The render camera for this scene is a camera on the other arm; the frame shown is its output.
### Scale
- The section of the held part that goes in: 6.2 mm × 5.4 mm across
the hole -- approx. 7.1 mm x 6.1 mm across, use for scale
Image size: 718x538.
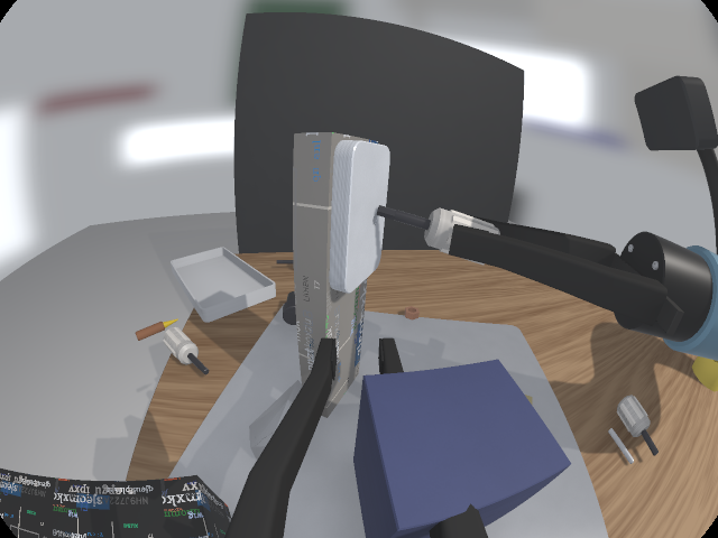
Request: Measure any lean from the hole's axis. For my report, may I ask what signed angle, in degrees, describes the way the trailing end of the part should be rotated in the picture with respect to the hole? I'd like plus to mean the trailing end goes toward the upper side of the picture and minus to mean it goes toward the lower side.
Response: +6°

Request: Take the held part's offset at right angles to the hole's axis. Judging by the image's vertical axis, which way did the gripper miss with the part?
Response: Up

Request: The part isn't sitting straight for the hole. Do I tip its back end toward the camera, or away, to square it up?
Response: Toward

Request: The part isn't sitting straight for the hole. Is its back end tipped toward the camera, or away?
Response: Away
